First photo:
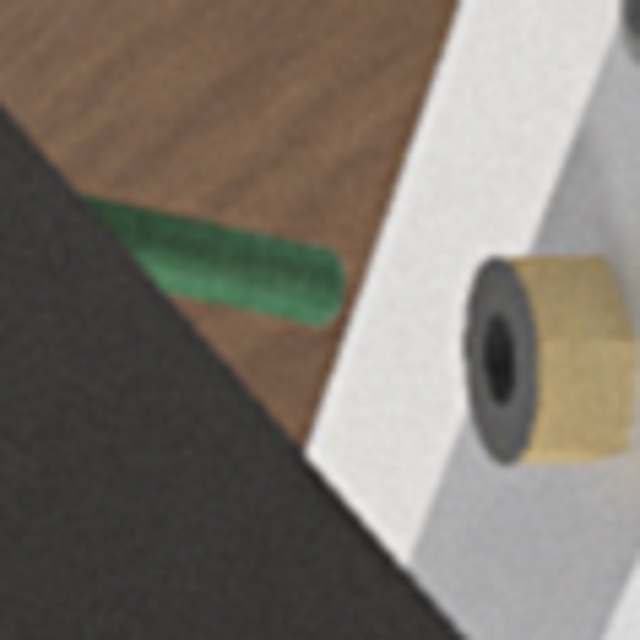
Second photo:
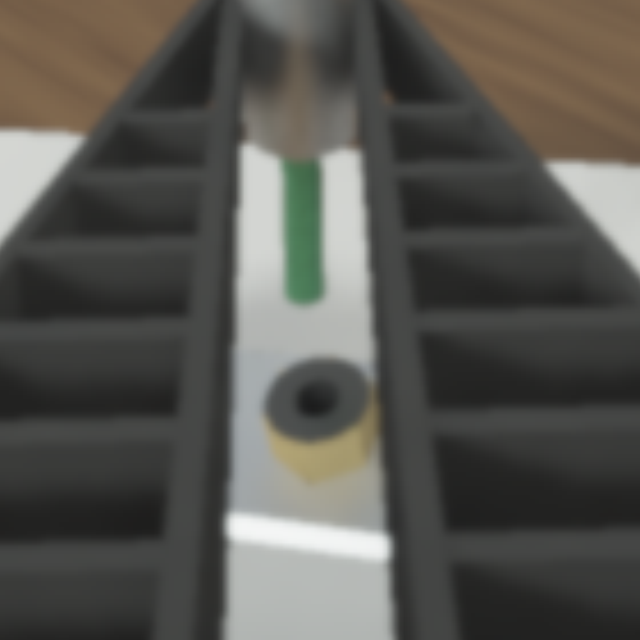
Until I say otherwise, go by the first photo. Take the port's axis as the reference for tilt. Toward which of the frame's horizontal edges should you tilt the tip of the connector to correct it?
Toward the top edge

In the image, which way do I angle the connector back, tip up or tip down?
Tip up

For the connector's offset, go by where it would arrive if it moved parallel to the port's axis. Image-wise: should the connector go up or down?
Down

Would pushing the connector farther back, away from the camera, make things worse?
Yes

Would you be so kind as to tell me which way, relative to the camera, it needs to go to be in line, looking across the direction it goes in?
Toward the camera

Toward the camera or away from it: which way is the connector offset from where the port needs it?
Away
